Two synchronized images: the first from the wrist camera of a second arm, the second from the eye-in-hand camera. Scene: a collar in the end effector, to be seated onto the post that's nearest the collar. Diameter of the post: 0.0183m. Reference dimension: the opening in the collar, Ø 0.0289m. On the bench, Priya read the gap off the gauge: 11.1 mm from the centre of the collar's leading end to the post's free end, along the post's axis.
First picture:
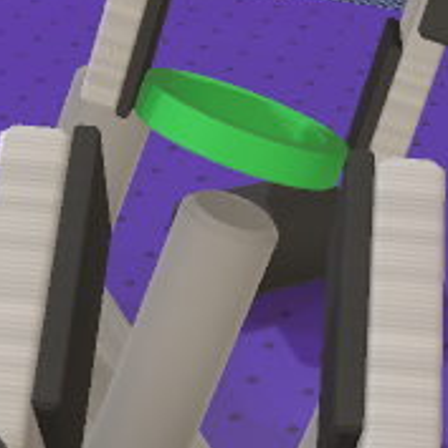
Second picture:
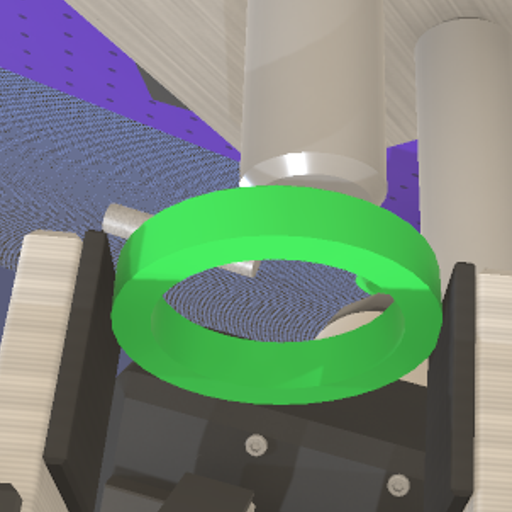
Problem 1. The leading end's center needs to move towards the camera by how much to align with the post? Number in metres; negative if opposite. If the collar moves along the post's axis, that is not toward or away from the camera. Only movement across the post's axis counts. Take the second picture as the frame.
-0.001
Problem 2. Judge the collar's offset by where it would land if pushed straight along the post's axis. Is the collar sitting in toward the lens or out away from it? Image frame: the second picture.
in
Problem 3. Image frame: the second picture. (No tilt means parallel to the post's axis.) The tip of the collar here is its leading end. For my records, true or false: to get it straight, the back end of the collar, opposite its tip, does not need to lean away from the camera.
False
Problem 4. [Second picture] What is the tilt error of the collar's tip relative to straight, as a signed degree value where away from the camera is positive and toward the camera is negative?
+7°
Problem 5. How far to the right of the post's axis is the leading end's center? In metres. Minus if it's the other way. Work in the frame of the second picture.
-0.004
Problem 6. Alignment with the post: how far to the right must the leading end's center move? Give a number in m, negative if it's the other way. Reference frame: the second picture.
+0.004
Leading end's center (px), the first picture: (235, 144)
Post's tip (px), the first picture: (233, 210)
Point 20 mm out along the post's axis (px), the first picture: (274, 110)
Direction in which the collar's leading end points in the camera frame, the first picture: [-0.37, 0.91, 0.19]
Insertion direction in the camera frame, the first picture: [-0.36, 0.88, 0.31]
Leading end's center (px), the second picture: (279, 281)
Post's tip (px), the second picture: (313, 204)
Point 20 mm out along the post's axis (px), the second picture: (311, 356)
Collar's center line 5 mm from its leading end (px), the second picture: (278, 317)
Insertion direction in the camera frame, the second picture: [-0.01, -0.89, 0.45]
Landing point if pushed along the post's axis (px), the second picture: (281, 198)
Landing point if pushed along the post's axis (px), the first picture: (213, 199)
